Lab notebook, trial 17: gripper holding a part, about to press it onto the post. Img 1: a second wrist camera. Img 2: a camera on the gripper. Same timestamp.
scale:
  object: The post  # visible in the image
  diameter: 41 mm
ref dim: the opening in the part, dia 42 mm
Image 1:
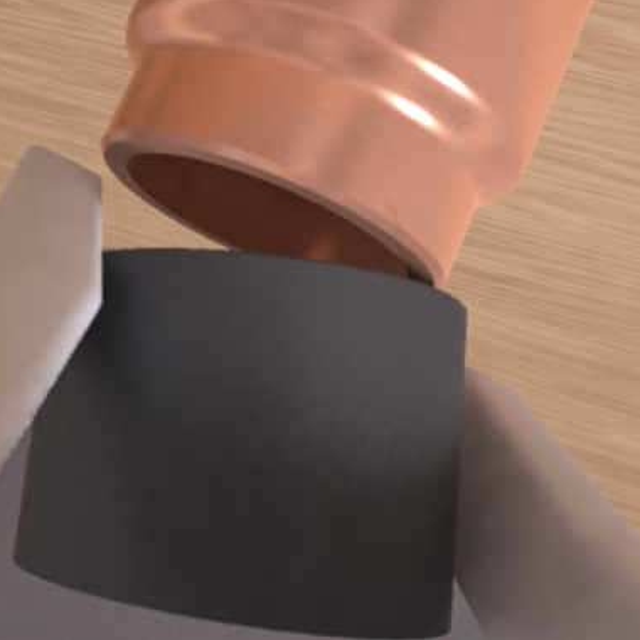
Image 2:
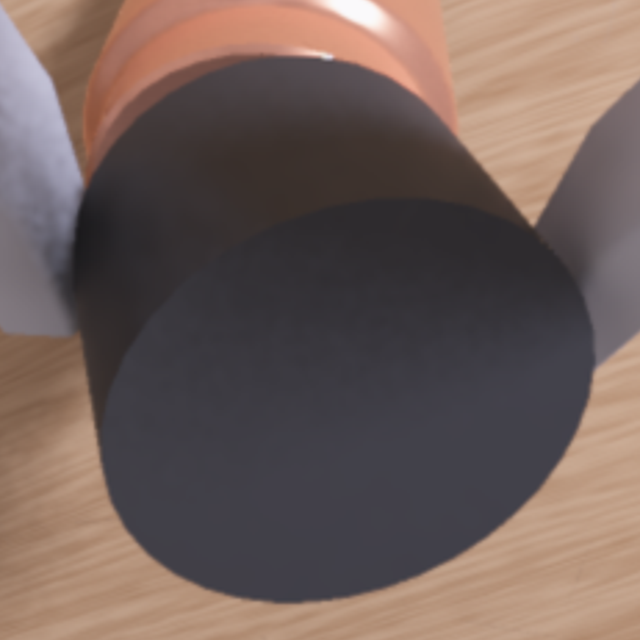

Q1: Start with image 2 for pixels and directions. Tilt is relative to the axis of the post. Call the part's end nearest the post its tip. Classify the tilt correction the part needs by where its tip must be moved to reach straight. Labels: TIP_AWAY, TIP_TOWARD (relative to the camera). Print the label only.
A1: TIP_TOWARD
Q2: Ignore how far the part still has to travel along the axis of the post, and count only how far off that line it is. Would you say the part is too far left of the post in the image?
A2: No
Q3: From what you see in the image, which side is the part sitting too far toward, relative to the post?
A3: The right
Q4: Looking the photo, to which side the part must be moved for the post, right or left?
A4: Left
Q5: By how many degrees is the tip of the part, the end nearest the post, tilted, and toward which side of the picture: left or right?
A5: 16° to the left
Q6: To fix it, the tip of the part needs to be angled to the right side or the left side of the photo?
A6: It needs to be angled to the right side.
